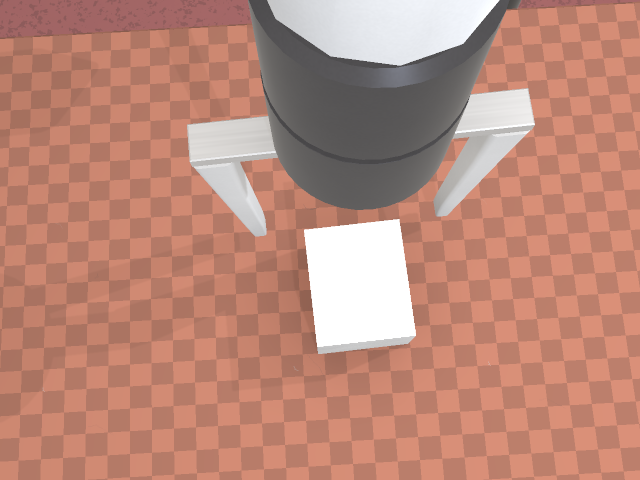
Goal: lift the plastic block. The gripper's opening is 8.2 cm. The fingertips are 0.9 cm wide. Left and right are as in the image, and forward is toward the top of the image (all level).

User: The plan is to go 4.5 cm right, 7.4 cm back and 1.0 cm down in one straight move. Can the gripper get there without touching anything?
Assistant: No
